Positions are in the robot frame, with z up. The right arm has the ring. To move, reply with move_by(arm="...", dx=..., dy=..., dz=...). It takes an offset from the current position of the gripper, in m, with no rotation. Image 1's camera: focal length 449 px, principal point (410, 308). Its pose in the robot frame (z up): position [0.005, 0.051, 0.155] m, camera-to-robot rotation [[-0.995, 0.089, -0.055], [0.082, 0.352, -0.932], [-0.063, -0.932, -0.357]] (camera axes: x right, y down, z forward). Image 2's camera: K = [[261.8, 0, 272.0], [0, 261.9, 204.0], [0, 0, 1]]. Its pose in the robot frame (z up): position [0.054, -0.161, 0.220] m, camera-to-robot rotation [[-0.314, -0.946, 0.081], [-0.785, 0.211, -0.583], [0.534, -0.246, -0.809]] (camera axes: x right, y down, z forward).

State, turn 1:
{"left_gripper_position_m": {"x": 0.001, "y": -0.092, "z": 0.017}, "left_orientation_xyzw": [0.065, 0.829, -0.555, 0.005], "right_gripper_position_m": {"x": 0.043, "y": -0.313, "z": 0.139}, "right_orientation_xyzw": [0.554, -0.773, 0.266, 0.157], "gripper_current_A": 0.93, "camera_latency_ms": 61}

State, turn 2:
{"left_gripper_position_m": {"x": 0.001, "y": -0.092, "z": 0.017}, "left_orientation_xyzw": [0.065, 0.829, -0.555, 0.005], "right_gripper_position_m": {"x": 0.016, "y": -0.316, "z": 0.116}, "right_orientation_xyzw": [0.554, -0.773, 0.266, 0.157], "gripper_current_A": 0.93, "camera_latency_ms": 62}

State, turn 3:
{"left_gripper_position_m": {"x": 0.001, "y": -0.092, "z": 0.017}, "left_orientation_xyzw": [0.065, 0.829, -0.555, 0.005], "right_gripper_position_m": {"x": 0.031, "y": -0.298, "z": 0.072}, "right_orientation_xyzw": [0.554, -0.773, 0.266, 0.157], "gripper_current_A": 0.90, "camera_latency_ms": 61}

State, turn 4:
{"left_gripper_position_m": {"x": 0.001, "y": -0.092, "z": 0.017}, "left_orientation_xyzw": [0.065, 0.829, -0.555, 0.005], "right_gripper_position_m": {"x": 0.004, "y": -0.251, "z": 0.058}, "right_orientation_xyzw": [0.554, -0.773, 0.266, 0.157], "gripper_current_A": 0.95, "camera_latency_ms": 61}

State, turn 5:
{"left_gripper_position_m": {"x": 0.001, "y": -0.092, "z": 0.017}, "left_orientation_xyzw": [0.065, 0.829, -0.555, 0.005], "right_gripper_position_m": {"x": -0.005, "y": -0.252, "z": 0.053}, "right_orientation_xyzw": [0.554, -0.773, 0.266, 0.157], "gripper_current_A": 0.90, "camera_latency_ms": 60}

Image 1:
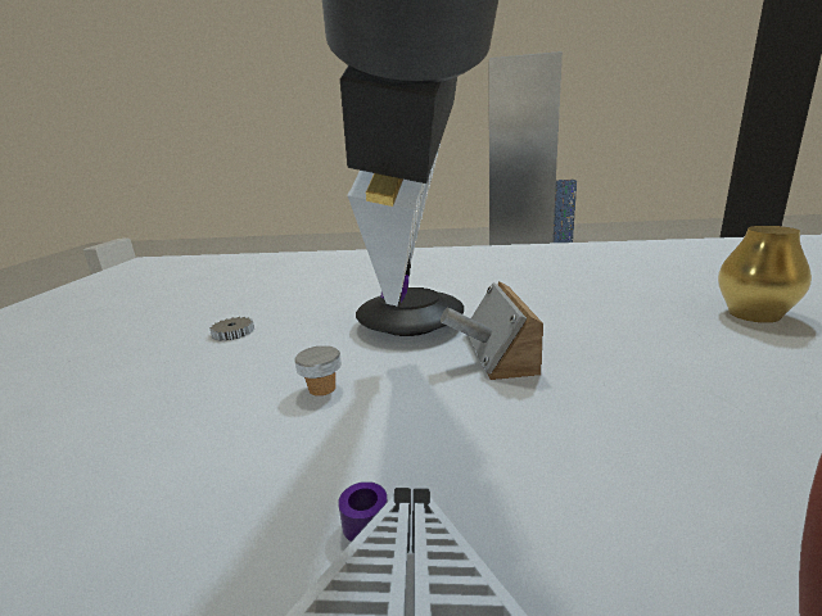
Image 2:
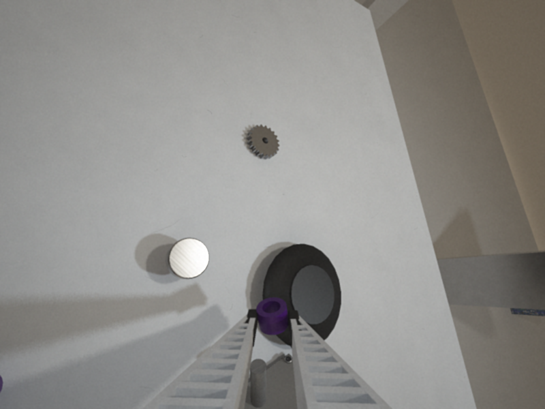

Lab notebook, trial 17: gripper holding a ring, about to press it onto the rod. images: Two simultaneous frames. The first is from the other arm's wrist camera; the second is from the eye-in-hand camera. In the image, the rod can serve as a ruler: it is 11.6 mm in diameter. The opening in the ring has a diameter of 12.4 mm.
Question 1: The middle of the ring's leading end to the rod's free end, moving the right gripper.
move_by(arm="right", dx=-0.026, dy=0.013, dz=-0.017)
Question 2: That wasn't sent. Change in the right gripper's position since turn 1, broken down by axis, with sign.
{"x": -0.048, "y": 0.061, "z": -0.086}
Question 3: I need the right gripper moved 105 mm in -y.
move_by(arm="right", dx=0.000, dy=-0.105, dz=0.000)
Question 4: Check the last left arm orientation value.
[0.065, 0.829, -0.555, 0.005]
